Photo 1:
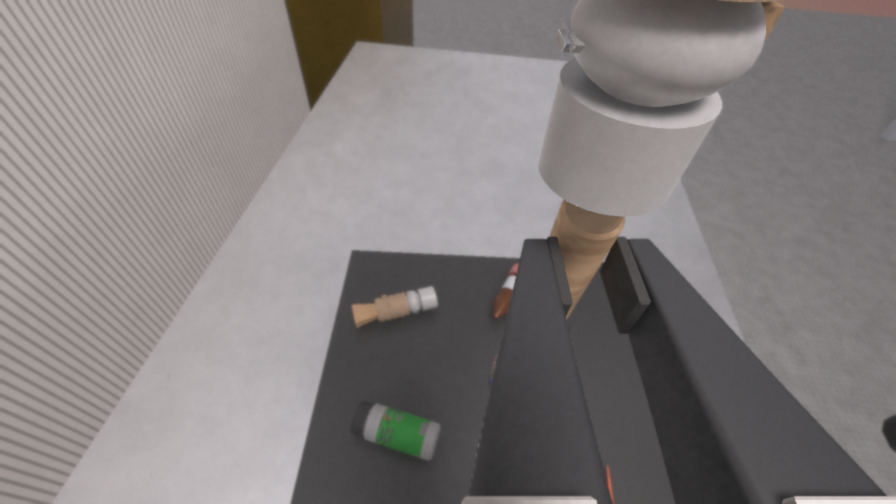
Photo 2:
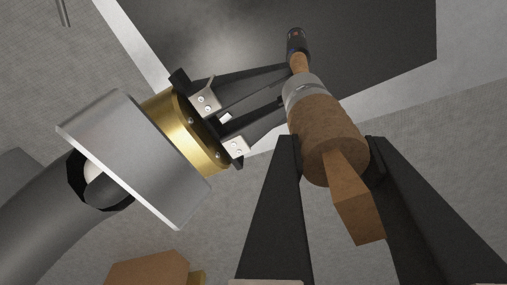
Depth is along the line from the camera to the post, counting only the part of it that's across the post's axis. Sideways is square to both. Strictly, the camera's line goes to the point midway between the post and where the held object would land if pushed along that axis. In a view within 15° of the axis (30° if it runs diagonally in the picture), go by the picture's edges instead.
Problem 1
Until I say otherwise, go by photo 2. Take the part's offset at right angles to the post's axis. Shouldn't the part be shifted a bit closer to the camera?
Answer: No
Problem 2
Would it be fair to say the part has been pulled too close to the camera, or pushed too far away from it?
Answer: pulled
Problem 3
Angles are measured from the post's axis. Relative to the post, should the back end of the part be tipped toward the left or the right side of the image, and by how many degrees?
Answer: Toward the left side, 8 degrees
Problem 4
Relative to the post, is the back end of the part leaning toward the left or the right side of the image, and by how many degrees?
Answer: Toward the right side, 8 degrees
